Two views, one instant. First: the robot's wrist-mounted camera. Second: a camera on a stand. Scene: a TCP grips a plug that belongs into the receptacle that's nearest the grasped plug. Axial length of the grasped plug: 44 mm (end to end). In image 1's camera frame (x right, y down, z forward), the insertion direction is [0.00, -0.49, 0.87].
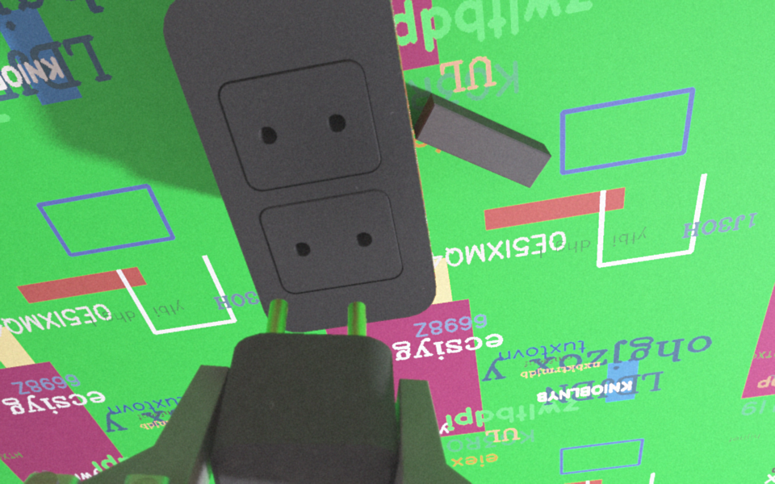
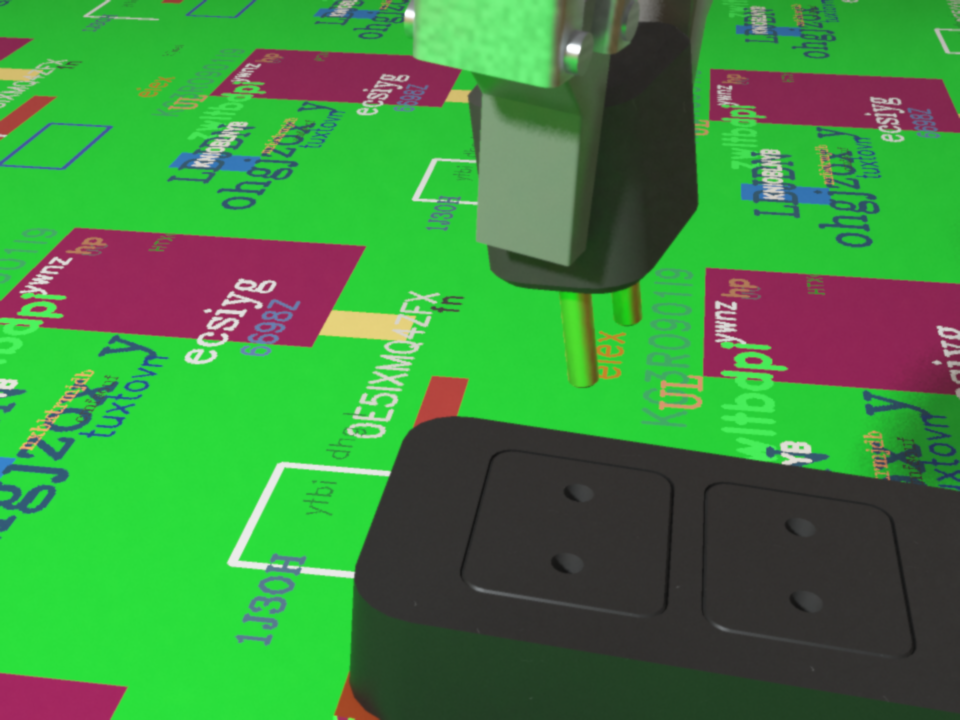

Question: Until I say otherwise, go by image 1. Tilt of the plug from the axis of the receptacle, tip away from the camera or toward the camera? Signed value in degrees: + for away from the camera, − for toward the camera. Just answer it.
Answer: -11

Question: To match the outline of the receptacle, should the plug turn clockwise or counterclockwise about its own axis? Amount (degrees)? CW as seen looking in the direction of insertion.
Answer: counterclockwise, 16°

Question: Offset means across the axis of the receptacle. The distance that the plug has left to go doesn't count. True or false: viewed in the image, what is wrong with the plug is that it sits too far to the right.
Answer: False

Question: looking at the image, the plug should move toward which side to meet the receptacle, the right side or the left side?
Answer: the right side

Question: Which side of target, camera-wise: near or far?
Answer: Near.

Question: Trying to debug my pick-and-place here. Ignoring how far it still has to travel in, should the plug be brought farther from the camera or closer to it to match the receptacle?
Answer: Farther
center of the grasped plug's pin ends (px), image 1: (318, 304)
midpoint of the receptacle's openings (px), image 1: (332, 244)
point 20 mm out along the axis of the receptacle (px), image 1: (326, 281)
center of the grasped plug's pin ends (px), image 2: (607, 350)
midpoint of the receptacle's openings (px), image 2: (573, 526)
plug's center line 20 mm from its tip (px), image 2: (595, 225)
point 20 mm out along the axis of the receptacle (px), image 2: (588, 420)
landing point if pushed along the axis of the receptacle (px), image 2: (581, 526)
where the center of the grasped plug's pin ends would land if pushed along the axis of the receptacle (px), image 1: (330, 241)

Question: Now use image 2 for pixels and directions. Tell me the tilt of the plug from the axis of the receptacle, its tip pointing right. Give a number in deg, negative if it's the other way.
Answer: 12

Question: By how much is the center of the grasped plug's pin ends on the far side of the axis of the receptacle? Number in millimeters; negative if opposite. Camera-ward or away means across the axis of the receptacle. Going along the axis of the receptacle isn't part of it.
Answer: 0.5

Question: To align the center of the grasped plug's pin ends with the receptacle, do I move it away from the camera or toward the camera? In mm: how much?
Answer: toward, 0.5 mm
